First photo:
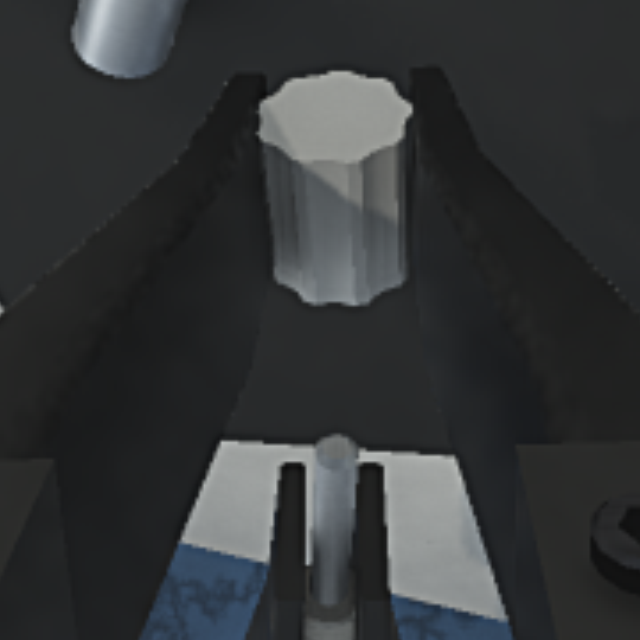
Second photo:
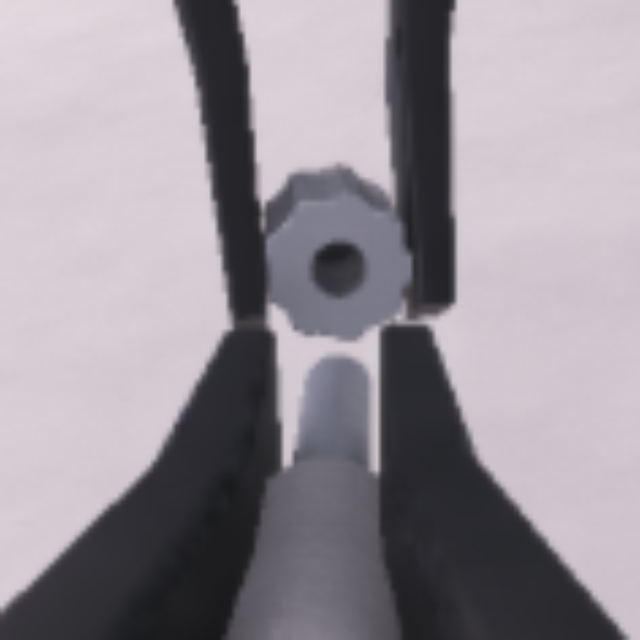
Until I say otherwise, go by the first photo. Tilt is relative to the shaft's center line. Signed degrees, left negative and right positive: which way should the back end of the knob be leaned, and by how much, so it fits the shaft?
+5°

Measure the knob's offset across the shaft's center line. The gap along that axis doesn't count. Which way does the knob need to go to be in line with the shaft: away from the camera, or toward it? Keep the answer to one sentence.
It needs to go away from the camera.
